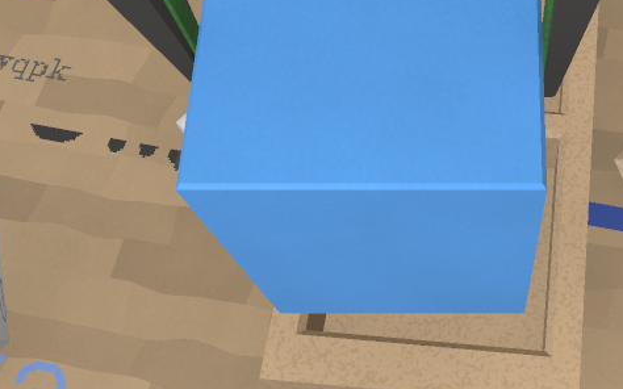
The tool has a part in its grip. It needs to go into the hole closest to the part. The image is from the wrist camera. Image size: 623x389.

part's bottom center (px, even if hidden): [406, 202]

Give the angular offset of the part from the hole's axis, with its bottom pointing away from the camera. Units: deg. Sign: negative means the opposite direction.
1

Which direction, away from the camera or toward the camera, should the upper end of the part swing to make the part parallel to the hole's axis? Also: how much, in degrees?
1 deg away
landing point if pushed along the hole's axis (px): [411, 224]
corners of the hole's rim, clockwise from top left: [342, 118], [559, 135], [545, 349], [304, 327]

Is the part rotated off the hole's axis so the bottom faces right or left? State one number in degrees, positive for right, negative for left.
-1

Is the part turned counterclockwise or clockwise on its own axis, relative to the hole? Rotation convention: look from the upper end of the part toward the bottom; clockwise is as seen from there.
counterclockwise

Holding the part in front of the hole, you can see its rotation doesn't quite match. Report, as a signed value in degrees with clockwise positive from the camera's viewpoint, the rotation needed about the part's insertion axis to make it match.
+5 degrees

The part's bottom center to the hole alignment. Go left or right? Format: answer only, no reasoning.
right

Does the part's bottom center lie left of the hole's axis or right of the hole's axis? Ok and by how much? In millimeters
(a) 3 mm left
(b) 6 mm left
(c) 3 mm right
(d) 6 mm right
b
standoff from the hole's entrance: 13 mm
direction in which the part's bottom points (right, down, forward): [0.00, 0.35, 0.94]

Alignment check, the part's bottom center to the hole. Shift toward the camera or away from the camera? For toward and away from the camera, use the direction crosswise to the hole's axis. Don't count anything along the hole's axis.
toward

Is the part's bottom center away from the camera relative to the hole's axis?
yes

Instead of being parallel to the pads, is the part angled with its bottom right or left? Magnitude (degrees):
0 deg
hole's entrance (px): [437, 227]
